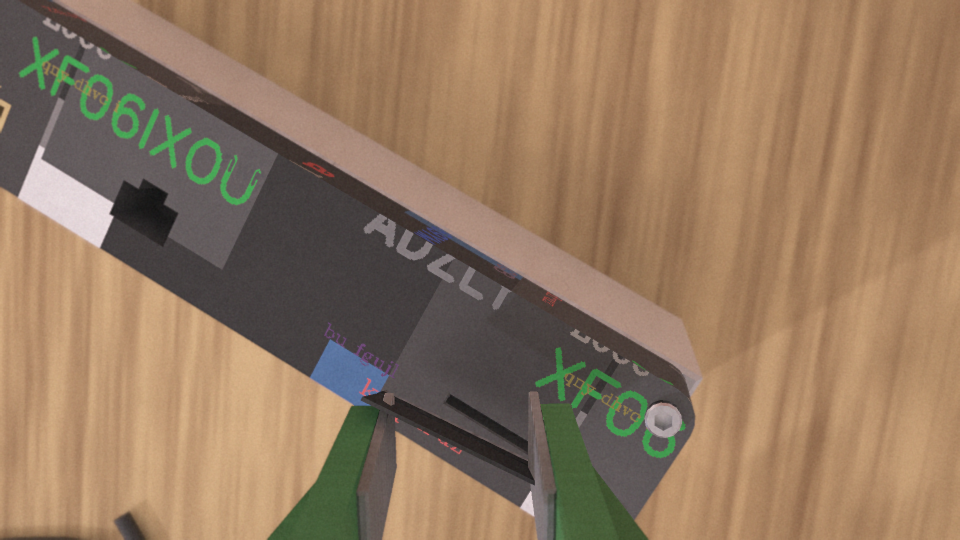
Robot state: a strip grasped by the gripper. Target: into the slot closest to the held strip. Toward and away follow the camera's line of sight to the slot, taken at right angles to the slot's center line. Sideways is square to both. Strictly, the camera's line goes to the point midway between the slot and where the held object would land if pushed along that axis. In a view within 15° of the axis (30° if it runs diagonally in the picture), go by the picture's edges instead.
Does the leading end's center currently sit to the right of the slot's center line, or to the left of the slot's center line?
Left
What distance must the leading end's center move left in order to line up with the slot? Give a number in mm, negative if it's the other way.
-9.4
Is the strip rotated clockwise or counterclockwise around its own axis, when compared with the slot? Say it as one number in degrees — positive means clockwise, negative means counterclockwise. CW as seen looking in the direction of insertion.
-5
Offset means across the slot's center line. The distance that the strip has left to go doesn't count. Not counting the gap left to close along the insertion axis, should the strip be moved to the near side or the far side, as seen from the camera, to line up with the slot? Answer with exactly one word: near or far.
far
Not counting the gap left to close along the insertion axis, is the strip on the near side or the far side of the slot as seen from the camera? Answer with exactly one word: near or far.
near
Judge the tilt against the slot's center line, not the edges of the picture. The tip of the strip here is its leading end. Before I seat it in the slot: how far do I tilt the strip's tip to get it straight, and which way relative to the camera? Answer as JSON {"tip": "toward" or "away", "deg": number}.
{"tip": "toward", "deg": 18}
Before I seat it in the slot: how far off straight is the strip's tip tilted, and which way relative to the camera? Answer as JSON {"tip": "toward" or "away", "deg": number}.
{"tip": "away", "deg": 18}
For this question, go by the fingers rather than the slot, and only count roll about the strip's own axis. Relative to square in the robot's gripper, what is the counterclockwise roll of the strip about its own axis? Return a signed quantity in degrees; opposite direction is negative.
-26
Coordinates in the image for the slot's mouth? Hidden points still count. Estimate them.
(512, 438)
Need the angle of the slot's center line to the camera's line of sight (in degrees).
22°
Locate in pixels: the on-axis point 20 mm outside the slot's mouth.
(494, 484)
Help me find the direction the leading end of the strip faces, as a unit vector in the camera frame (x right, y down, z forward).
[0.00, 0.13, 0.99]
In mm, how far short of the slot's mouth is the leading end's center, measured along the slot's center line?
9.4 mm
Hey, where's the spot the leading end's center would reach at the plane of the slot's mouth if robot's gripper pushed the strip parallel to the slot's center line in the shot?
(467, 409)
